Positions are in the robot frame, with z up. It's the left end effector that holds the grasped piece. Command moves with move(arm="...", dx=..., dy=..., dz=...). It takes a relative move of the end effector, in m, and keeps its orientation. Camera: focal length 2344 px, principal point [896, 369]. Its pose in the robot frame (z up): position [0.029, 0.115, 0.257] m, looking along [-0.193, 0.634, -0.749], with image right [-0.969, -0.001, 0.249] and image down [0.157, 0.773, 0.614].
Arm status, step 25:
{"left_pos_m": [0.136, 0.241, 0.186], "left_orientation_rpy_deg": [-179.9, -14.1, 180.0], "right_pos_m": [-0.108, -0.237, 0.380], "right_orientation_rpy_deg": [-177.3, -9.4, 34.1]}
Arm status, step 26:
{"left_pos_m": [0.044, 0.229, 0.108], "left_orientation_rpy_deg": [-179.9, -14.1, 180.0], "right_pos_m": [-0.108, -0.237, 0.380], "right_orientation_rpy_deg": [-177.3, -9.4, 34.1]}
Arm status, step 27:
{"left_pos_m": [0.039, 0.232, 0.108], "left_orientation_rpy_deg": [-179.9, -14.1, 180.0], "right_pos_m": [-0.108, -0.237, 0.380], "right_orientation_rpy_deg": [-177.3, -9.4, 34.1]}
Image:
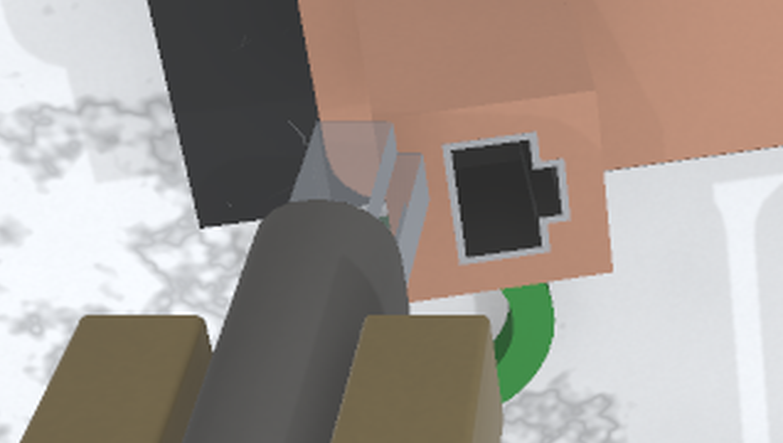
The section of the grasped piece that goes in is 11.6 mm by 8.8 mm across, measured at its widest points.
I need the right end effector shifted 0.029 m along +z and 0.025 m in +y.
move(arm="right", dx=0.000, dy=0.025, dz=0.029)
